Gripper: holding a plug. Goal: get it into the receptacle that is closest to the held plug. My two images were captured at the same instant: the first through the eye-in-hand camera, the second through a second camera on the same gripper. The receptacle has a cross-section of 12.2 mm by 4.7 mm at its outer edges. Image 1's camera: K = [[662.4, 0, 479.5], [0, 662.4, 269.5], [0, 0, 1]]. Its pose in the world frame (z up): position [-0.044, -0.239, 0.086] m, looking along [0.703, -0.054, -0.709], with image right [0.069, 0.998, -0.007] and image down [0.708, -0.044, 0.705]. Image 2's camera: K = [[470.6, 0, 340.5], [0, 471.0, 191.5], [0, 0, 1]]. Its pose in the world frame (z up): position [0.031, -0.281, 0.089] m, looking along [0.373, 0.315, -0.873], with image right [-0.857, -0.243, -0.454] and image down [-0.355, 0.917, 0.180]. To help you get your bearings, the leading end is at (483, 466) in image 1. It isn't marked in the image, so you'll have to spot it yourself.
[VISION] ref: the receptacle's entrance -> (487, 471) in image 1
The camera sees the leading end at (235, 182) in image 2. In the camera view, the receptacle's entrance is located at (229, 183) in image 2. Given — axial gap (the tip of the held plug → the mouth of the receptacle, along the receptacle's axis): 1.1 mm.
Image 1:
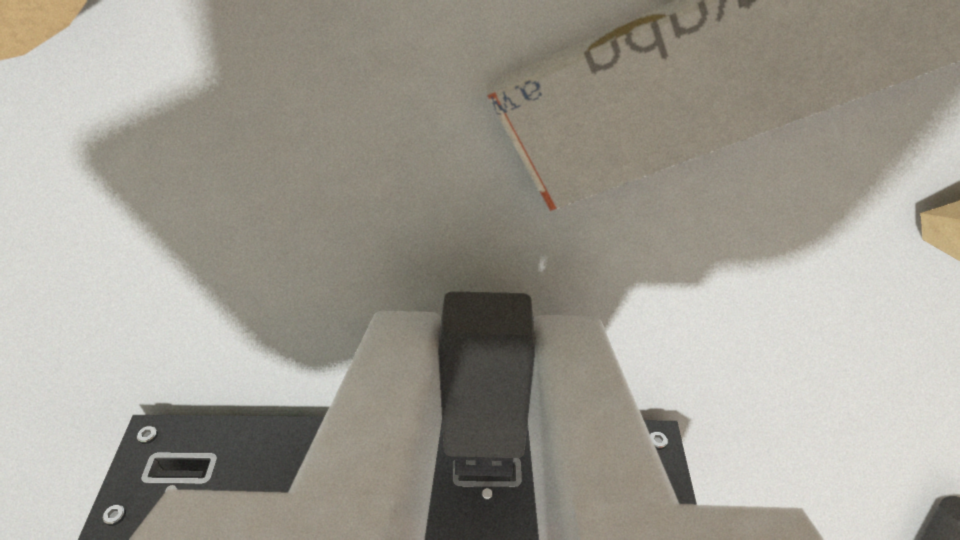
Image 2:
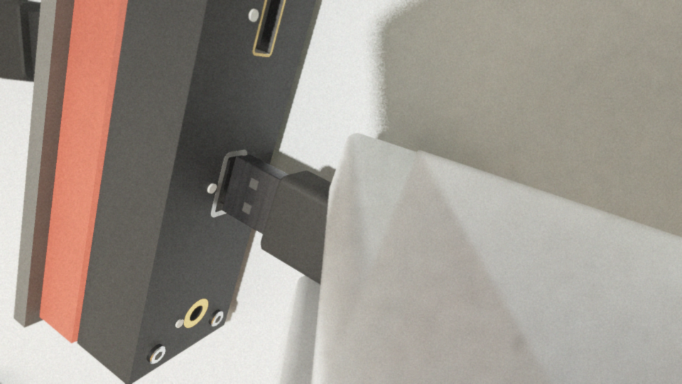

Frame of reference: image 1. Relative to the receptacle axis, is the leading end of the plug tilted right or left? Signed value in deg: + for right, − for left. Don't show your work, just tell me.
0

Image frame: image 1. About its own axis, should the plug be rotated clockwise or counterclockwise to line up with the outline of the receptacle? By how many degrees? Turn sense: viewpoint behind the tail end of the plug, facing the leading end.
1° counterclockwise

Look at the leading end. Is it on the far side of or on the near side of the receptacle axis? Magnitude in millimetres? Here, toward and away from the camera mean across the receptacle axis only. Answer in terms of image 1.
0.4 mm to the far side

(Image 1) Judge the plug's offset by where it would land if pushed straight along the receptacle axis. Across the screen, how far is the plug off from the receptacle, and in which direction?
0.8 mm to the left

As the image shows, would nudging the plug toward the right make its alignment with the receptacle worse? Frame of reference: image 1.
No

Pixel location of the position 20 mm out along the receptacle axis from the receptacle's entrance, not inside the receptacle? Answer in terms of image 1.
(488, 419)

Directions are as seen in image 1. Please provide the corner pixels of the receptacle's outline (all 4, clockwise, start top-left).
(458, 460), (515, 461), (516, 481), (458, 481)

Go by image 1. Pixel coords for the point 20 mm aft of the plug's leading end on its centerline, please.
(485, 414)

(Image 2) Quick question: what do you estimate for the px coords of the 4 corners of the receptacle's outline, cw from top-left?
(228, 157), (243, 154), (229, 207), (214, 212)

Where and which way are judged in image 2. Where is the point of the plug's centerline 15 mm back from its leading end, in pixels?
(295, 215)

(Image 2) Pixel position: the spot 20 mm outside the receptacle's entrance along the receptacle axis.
(309, 228)

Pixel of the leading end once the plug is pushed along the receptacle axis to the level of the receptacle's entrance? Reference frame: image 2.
(231, 179)

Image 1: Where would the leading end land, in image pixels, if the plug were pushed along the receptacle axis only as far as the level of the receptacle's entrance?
(483, 469)
